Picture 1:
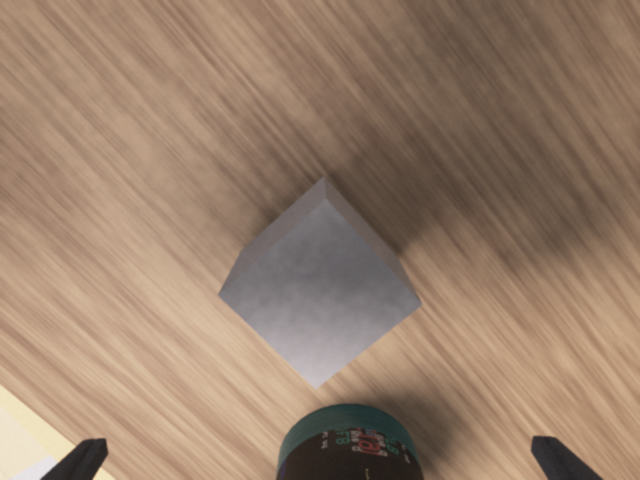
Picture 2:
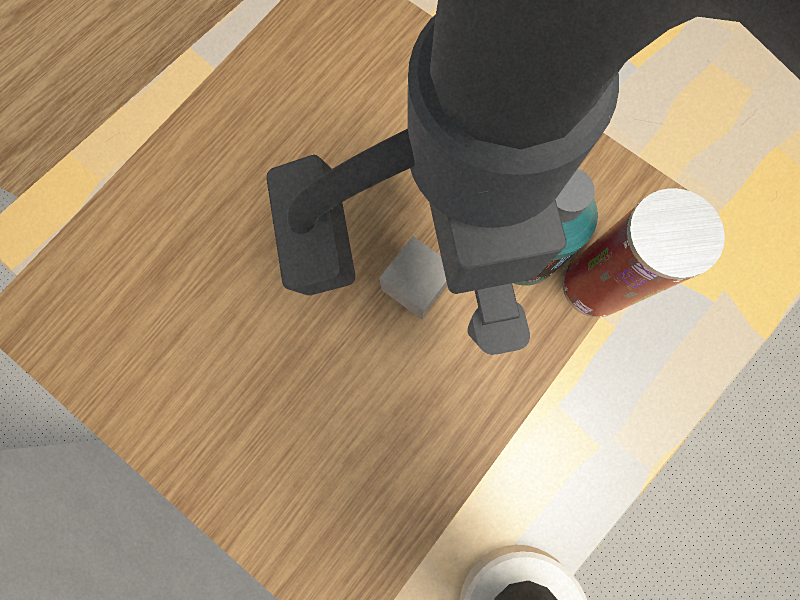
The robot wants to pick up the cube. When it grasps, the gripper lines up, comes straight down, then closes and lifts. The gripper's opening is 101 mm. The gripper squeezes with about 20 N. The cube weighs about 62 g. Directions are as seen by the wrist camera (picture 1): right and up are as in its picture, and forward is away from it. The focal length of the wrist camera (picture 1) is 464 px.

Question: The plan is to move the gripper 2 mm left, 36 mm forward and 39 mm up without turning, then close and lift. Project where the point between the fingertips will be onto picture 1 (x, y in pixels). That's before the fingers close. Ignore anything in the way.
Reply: [312, 269]

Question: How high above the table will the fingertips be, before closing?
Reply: 24 mm

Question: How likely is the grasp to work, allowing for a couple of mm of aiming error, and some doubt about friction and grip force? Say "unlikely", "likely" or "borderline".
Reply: borderline
